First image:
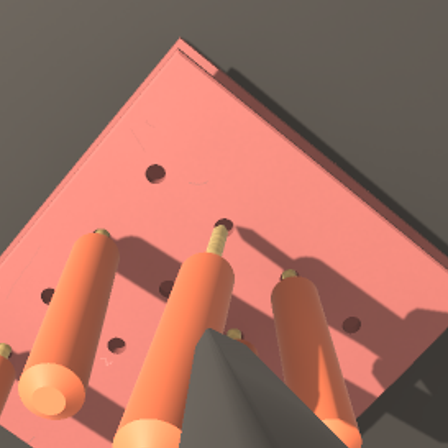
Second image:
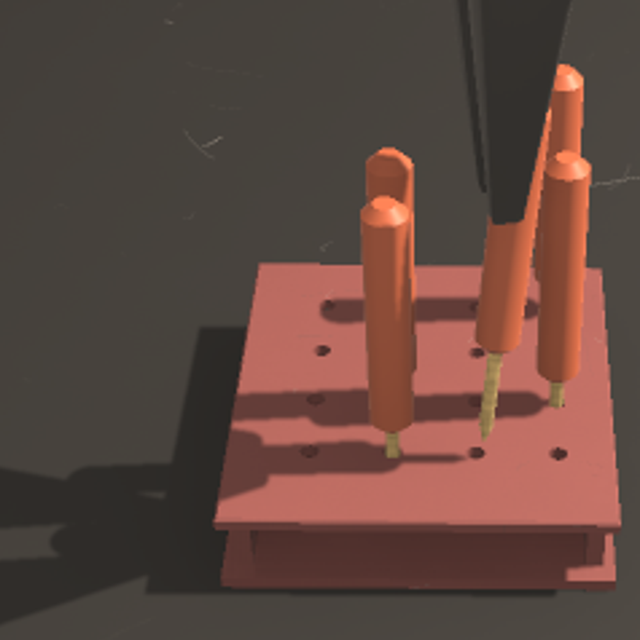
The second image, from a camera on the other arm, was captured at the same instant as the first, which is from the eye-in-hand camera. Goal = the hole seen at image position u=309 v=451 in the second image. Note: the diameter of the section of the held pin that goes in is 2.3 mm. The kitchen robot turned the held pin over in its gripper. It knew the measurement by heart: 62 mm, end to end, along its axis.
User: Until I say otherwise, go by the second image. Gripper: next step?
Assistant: Tilt the held pin's back end 6 deg left and 4 deg closer to the camera, pivoting on its tip. Move the held pin 29 mm left and 3 mm farther from the camera. Then guide it straight in.
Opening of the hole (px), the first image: (351, 325)
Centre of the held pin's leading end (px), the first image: (222, 225)
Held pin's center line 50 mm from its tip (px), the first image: (171, 393)
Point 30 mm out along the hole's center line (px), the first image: (386, 422)
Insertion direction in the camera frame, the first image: [0.01, -0.18, 0.98]
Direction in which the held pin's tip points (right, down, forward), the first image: [0.13, -0.17, 0.98]
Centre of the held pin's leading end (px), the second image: (483, 441)
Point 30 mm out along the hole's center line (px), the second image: (298, 306)
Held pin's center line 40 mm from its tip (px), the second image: (510, 232)
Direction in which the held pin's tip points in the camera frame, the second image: [-0.13, 0.78, 0.61]
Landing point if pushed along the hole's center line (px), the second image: (483, 457)
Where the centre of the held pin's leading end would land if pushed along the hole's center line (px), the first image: (221, 217)
